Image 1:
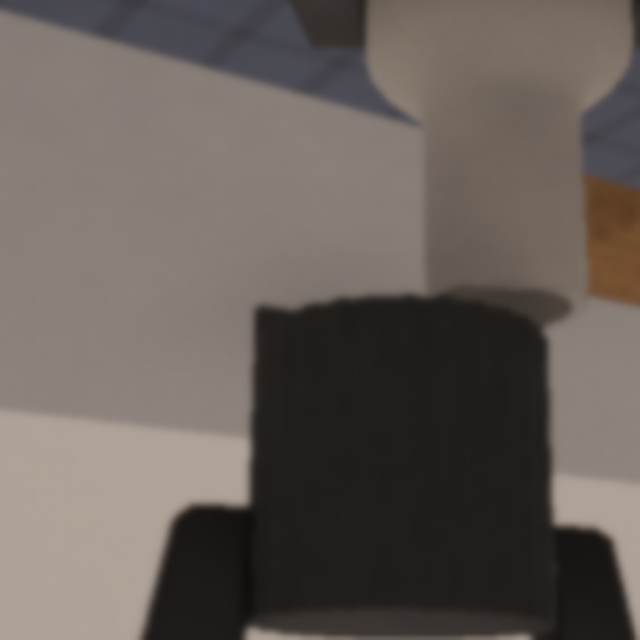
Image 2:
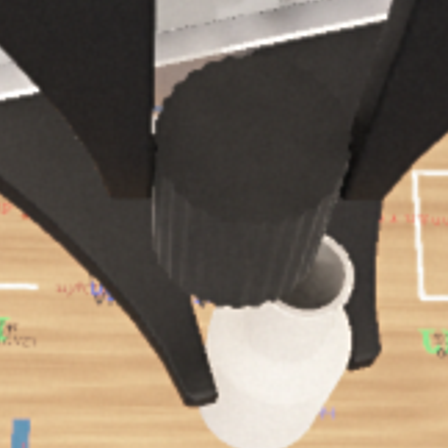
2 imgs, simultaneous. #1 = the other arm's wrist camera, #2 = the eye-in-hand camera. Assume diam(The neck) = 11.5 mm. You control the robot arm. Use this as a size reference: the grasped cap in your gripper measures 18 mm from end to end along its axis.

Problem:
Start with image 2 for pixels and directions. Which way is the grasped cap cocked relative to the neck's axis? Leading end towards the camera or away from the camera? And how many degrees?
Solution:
towards, 1°

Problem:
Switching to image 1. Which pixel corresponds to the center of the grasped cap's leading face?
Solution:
(400, 345)

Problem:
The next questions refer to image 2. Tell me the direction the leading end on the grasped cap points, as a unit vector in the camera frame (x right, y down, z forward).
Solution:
[0.01, 0.30, 0.95]

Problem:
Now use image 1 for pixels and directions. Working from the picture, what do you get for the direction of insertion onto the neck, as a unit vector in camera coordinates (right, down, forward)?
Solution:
[0.00, -0.97, 0.26]

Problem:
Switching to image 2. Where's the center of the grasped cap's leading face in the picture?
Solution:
(235, 232)

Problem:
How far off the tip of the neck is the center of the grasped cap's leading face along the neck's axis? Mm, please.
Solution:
4.1 mm

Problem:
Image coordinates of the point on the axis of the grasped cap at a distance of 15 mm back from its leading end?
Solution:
(249, 157)

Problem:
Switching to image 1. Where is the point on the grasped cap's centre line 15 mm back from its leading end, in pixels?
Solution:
(399, 572)

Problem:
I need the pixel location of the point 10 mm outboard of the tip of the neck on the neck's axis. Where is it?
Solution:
(510, 449)

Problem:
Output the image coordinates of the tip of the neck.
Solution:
(506, 310)

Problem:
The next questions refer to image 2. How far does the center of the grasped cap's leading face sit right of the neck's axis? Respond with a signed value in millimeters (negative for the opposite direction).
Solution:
-9.2

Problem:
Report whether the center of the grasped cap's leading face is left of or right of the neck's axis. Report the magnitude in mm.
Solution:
left, 9.2 mm

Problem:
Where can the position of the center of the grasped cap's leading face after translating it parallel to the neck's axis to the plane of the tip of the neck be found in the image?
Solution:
(231, 248)

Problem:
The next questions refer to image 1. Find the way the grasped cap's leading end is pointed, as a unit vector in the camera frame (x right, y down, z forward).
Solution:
[0.01, -0.96, 0.28]

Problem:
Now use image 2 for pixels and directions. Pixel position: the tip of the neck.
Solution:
(305, 273)

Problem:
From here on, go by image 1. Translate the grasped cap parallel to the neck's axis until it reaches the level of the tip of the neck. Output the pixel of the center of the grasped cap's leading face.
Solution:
(400, 286)
